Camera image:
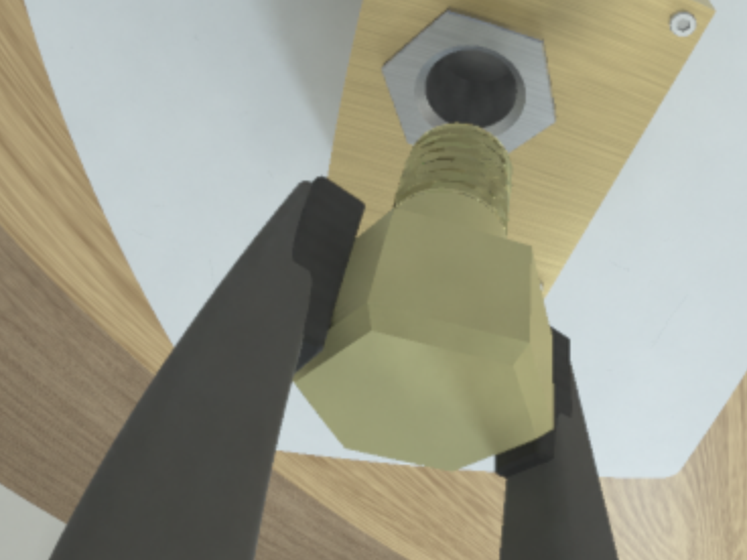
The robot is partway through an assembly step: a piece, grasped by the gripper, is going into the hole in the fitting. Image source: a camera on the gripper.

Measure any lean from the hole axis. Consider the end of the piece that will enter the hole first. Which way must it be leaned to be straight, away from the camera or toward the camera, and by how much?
Toward the camera, 3°
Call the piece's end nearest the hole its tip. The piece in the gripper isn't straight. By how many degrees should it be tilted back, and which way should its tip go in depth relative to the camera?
3°, tip toward the camera
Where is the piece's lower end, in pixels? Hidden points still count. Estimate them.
(459,166)
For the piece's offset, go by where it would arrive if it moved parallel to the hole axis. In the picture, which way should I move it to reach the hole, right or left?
left
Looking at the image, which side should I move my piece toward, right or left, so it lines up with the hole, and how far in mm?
Left, 0.9 mm
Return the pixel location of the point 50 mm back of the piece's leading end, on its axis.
(421,388)
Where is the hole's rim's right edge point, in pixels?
(515,104)
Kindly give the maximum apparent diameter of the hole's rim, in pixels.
94 px
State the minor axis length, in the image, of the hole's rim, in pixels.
79 px
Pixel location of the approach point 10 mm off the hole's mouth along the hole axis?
(464,118)
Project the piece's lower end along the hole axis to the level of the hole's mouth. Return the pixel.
(473,94)
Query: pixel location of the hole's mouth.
(469,95)
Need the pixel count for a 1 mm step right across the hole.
4.5
